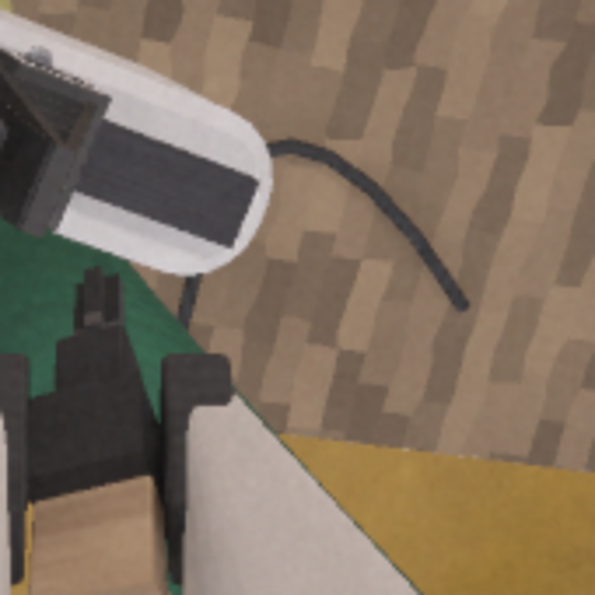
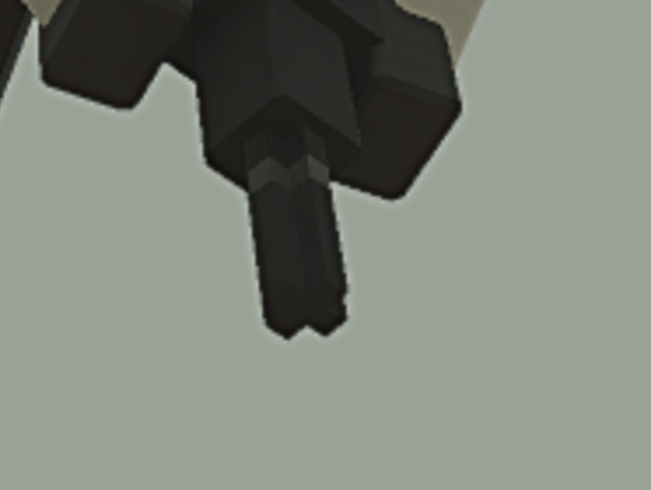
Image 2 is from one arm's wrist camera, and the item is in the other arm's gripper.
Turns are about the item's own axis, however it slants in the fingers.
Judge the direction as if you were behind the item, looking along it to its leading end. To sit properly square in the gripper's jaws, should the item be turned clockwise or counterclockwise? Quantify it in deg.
Clockwise, 17 deg

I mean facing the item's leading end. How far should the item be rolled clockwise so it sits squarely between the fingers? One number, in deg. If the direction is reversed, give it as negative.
-17

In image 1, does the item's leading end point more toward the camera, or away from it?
Away

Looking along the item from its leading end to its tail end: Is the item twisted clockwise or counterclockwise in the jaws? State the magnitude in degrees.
Clockwise, 17 deg

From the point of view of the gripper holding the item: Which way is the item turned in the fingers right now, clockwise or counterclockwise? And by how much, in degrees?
Counterclockwise, 17 deg
